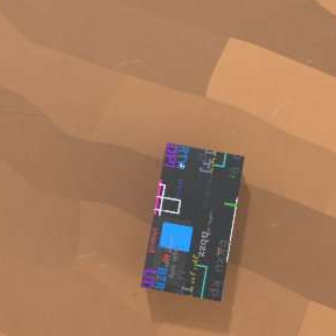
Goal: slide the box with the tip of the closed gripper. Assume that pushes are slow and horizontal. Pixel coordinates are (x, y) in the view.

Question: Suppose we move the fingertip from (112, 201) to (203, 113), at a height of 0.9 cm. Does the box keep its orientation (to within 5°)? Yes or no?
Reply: No
